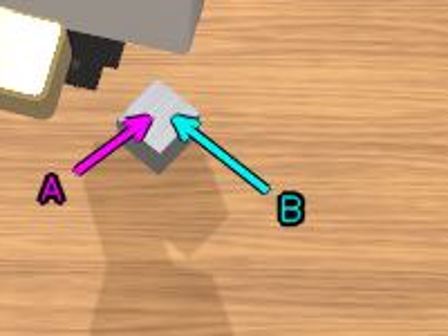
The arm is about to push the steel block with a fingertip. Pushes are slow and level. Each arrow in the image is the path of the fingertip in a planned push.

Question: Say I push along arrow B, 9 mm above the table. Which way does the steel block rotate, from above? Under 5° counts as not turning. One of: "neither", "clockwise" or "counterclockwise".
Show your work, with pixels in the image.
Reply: The push goes from (265, 189) to (176, 119).
In the image, it goes mostly left.
The center of mass is at (158, 127).
The push's line passes above the center of mass.
Pushing left, above the center of mass, turns it counterclockwise.
Answer: counterclockwise
